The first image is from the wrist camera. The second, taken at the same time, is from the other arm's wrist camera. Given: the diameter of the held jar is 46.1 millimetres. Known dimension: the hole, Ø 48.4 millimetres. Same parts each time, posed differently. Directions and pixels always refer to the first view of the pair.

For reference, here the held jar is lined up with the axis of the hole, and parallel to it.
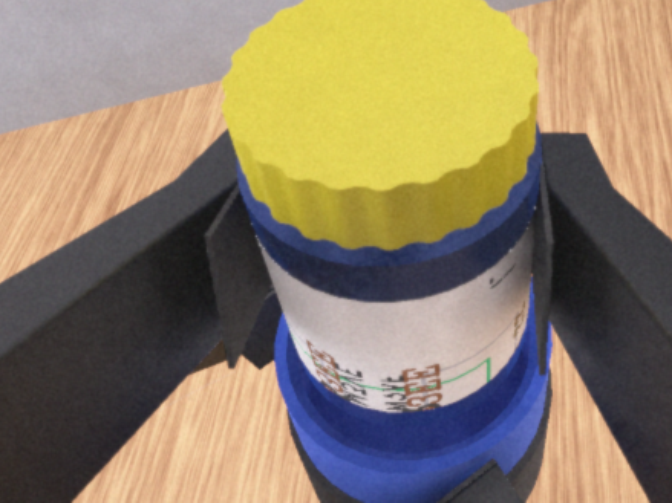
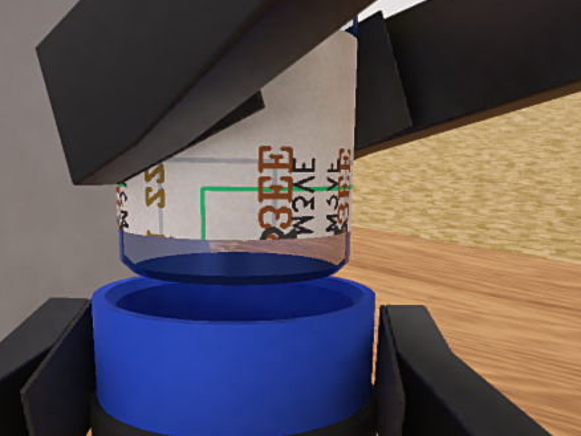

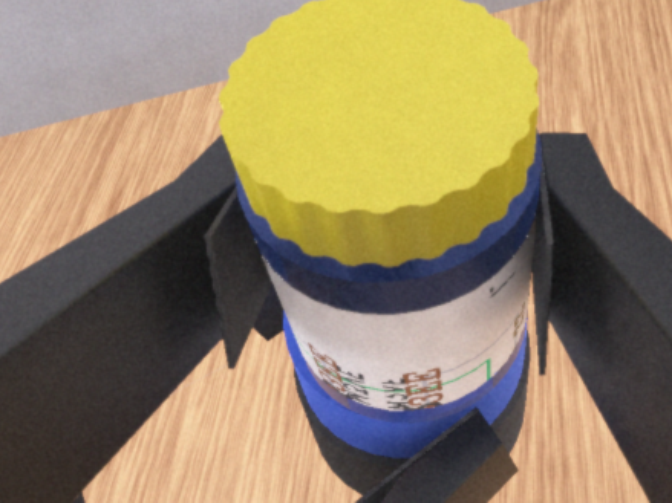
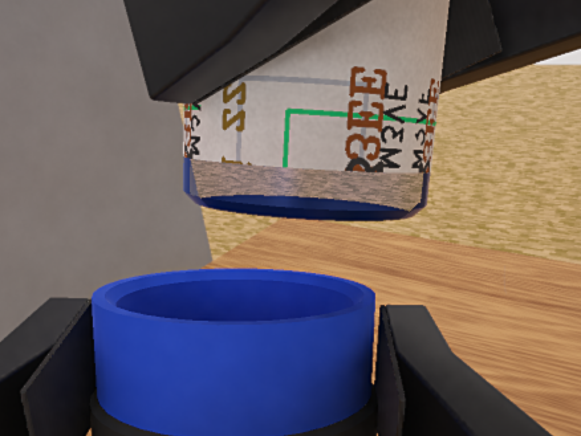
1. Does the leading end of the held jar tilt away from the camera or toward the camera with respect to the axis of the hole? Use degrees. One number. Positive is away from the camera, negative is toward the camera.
+3
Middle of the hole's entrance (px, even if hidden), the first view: (406, 300)
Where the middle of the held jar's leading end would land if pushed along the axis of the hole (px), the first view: (418, 356)

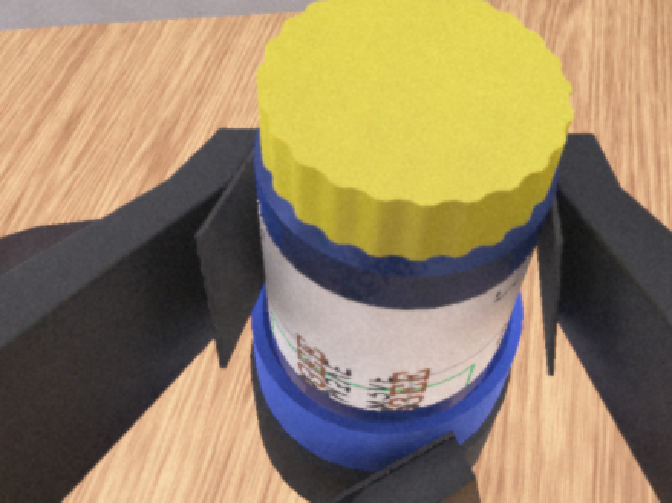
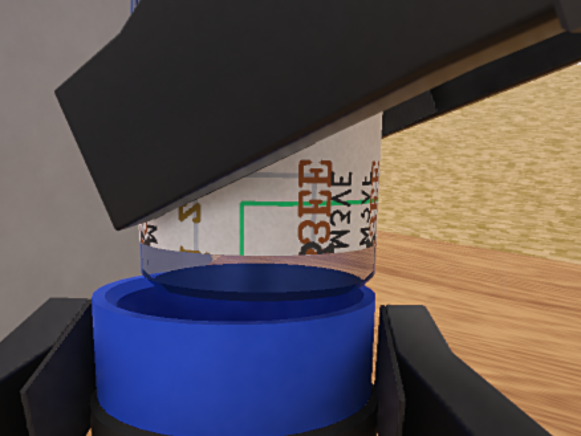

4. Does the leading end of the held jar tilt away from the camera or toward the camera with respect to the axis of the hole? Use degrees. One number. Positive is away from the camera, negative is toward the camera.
0
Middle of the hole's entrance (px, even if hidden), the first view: (390, 298)
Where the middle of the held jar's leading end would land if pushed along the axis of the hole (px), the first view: (387, 322)

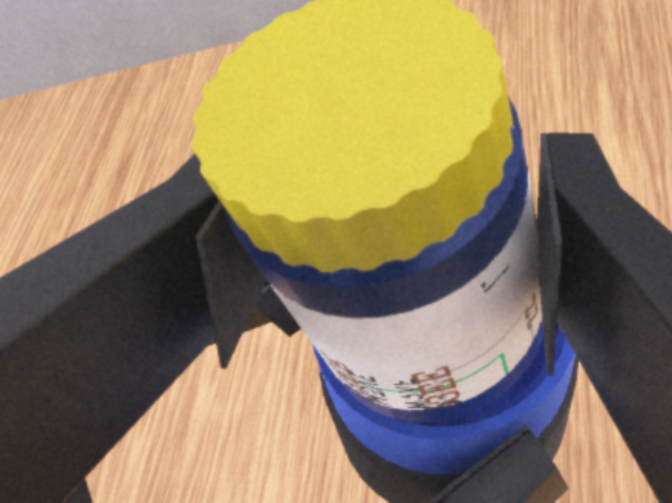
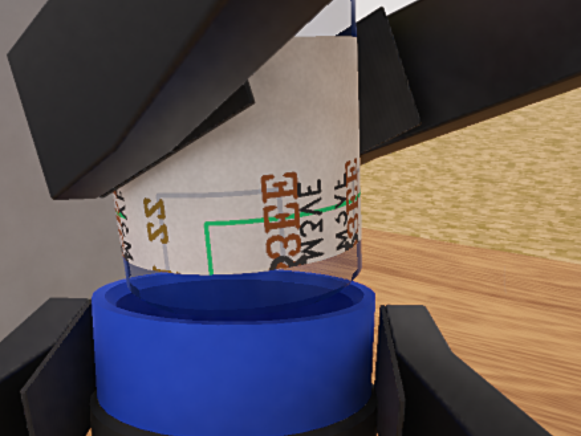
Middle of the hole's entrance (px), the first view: (445, 302)
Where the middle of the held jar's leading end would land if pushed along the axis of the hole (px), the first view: (437, 319)

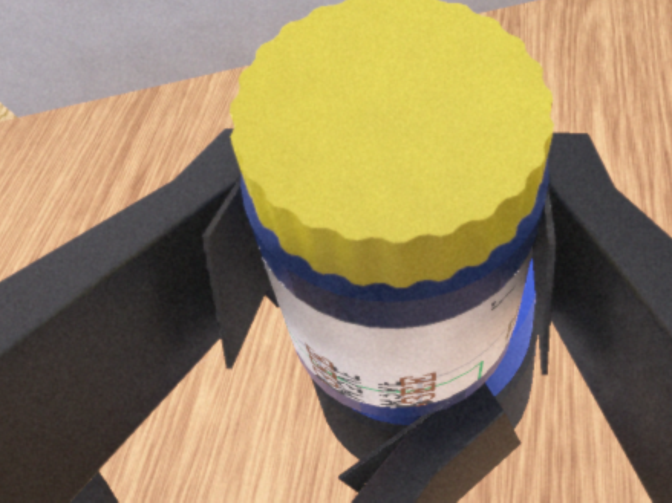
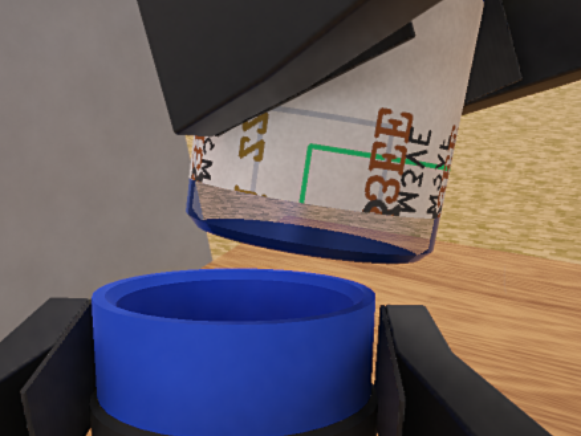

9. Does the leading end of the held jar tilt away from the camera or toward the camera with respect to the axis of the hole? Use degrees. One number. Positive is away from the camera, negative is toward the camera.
+7
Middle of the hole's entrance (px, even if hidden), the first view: (414, 269)
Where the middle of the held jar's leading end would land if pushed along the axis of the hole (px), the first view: (408, 336)

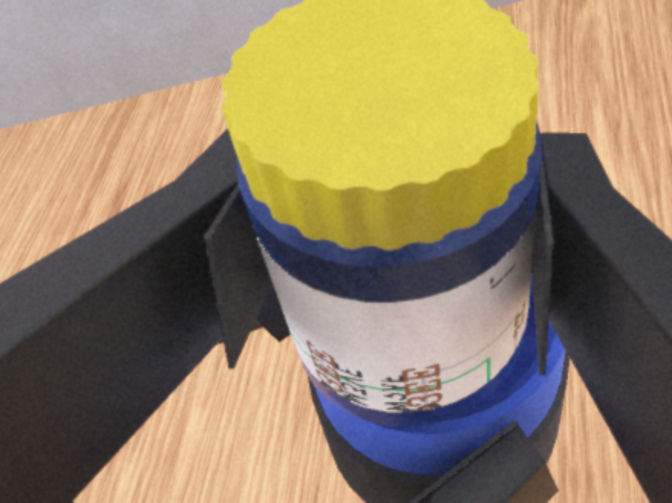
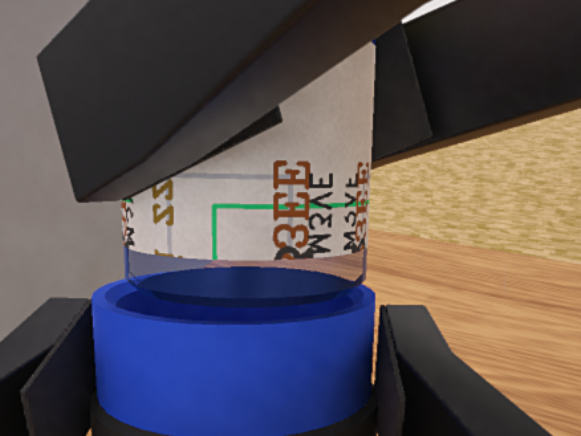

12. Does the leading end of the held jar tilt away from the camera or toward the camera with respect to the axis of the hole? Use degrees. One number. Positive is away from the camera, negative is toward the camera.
0
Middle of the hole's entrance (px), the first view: (434, 299)
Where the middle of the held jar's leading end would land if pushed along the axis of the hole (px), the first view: (413, 326)
